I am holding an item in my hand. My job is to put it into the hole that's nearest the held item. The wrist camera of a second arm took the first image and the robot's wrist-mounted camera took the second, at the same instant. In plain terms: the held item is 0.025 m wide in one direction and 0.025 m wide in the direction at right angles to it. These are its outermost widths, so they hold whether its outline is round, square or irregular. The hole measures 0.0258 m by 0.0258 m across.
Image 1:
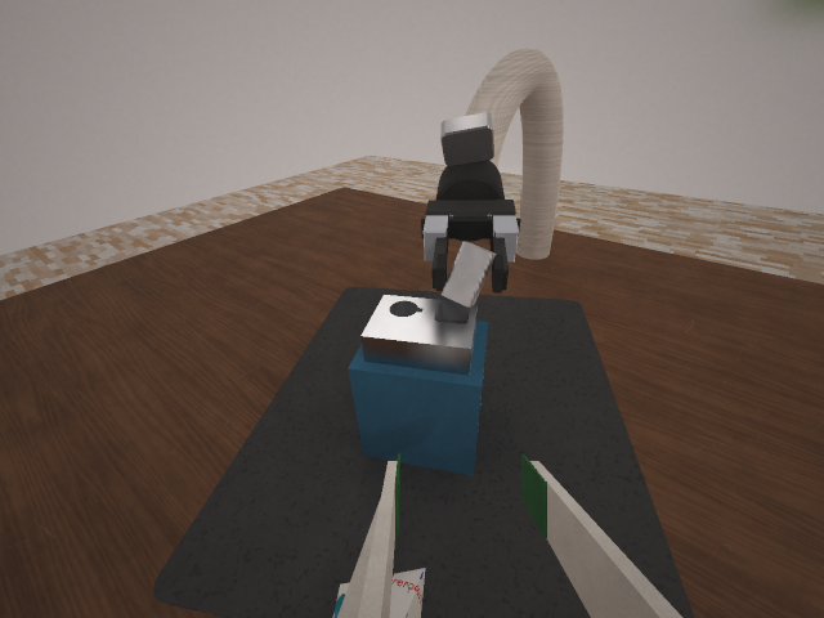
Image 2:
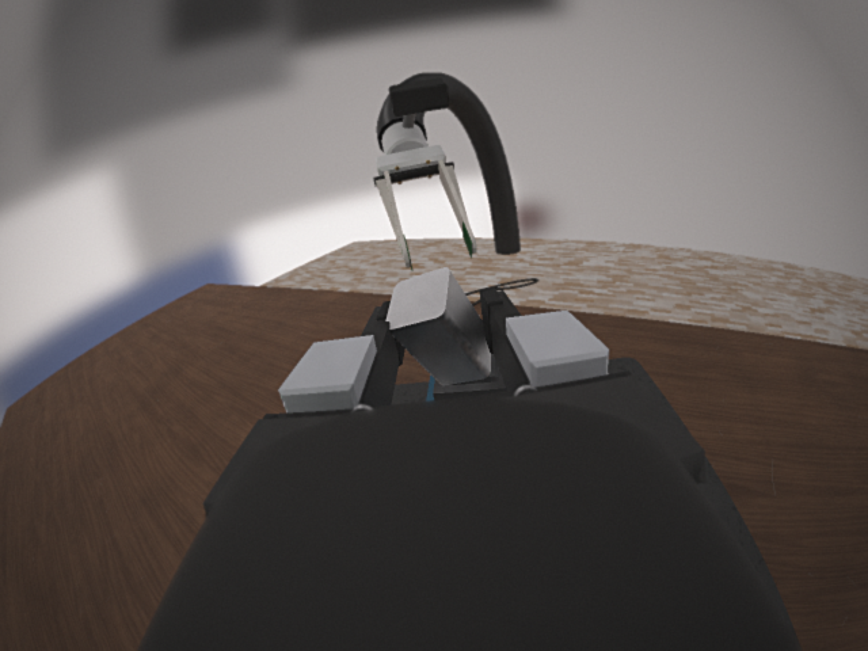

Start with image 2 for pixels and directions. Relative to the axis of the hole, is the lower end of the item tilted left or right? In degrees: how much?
Right, 20°
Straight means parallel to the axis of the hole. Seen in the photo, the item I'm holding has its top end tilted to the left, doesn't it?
Yes
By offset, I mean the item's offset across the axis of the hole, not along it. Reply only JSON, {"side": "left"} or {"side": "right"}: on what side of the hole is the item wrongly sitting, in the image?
{"side": "left"}
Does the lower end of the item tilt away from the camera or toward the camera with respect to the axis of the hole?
Away
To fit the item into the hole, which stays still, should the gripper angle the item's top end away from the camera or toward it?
Angle the top end 21 degrees away from the camera.
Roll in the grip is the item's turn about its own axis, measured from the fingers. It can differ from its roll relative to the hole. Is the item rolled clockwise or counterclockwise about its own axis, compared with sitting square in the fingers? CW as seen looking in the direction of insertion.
Clockwise
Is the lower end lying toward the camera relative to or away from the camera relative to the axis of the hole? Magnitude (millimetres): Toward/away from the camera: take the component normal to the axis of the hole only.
Toward, 6 mm
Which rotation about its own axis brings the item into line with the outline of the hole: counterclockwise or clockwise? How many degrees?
Counterclockwise, 9°
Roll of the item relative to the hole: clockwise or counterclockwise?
Clockwise
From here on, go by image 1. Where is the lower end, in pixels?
(458, 299)
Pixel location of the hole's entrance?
(452, 313)
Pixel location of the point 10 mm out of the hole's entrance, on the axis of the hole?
(452, 302)
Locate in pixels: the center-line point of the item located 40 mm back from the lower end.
(478, 251)
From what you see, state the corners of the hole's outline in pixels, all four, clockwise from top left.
(439, 303), (470, 306), (467, 324), (433, 321)
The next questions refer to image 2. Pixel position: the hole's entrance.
(473, 367)
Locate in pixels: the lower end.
(465, 358)
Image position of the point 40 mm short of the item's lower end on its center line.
(420, 302)
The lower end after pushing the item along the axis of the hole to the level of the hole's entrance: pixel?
(467, 375)
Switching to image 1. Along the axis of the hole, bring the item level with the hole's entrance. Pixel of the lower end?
(457, 309)
